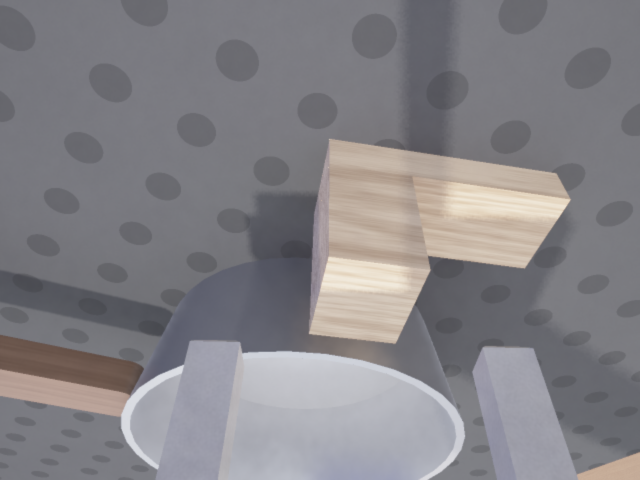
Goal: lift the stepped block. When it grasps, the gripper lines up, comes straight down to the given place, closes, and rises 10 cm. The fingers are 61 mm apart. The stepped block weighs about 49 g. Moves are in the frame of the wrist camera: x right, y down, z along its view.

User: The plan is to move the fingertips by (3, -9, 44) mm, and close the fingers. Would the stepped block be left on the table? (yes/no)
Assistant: yes

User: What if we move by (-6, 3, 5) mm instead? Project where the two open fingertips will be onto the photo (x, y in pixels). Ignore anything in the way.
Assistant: (223, 356) and (448, 361)

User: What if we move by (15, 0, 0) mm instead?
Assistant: (299, 350) and (532, 355)

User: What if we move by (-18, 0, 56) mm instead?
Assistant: (217, 317) and (379, 320)

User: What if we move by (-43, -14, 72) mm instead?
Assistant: (164, 275) and (314, 278)

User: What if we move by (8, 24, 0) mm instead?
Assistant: (275, 443) and (508, 449)

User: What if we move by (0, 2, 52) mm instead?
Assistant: (265, 324) and (431, 328)

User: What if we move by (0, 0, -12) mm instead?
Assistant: (234, 362) and (493, 368)

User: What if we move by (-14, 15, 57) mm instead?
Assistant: (229, 356) and (390, 360)
